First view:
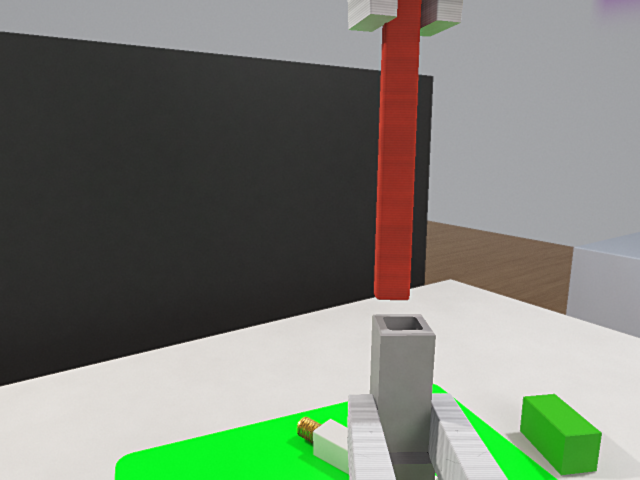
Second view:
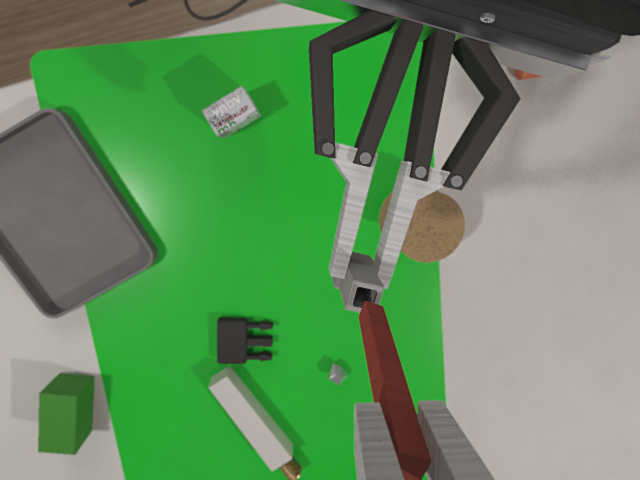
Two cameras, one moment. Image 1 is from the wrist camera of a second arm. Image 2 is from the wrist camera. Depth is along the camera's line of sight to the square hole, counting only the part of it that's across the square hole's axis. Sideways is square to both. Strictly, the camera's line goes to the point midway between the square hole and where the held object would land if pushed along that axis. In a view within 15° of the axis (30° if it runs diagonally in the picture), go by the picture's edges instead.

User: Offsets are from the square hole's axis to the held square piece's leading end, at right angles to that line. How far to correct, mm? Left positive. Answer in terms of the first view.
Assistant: -2.9 mm
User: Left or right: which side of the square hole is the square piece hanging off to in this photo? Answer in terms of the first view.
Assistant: left
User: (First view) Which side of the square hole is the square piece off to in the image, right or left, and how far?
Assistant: Left, 2.9 mm
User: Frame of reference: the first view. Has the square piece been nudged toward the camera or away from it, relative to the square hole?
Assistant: Away from it
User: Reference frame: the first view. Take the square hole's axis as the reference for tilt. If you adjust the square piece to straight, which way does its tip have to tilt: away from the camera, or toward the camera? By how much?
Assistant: Away from the camera, 7 degrees
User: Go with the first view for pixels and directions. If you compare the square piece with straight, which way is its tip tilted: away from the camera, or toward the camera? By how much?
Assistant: Toward the camera, 7 degrees
